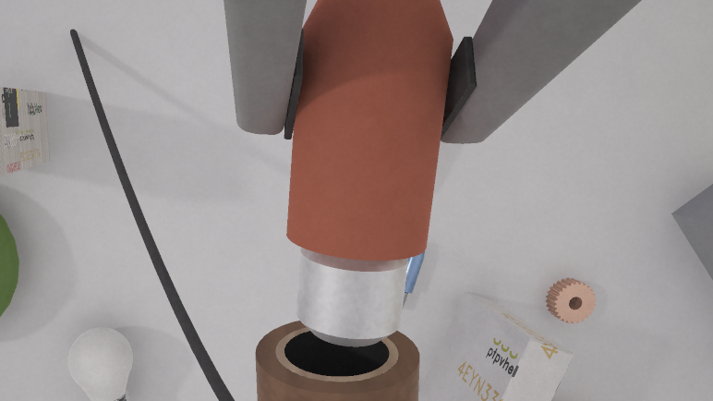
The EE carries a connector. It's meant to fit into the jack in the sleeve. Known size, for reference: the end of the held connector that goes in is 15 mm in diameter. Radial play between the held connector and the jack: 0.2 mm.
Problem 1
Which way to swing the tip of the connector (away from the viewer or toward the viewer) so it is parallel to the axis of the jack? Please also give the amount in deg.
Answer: 1.1 degrees away

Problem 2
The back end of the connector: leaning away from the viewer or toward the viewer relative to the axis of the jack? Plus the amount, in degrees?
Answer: 1.1 degrees away

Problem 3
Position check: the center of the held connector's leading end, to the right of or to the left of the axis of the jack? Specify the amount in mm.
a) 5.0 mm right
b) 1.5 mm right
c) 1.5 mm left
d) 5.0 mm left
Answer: b

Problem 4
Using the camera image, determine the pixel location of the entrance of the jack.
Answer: (336, 350)

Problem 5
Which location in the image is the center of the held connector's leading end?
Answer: (346, 330)

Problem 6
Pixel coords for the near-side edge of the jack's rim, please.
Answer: (335, 376)

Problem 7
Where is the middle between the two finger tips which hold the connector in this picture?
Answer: (359, 121)

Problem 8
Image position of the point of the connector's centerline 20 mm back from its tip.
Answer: (359, 196)

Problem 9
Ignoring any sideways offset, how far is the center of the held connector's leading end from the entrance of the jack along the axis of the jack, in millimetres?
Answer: 3.7 mm

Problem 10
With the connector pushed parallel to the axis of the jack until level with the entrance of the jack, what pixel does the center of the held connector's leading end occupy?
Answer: (346, 353)

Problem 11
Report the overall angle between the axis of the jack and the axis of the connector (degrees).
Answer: 5.0
